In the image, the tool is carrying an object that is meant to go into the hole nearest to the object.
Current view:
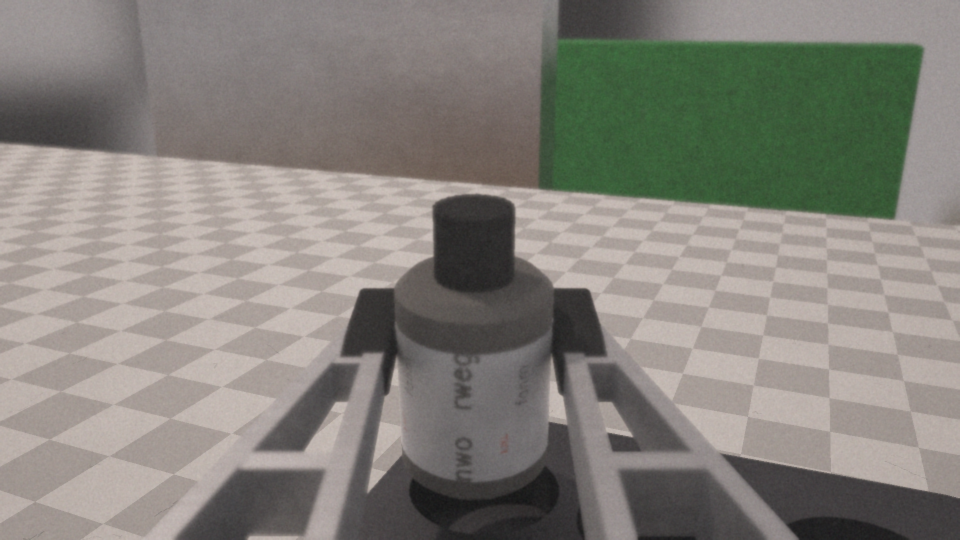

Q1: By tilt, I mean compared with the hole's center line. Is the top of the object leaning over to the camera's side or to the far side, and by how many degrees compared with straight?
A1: To the camera's side, 6 degrees.
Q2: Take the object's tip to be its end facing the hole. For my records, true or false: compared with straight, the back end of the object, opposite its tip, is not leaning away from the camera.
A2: True
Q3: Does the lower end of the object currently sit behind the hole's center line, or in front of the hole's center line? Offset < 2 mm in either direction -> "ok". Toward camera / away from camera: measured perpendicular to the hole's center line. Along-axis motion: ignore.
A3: ok
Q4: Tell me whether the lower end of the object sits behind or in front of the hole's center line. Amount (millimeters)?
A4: behind, 0.5 mm
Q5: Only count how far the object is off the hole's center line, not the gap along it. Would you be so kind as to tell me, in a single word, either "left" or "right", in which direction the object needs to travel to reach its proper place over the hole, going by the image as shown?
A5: right
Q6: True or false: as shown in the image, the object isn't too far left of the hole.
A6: False
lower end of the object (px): (474, 459)
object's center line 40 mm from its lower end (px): (474, 256)
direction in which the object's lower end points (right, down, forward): [0.00, 0.92, 0.40]
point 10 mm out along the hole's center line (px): (484, 439)
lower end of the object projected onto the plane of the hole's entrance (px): (474, 485)
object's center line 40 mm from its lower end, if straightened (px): (474, 248)
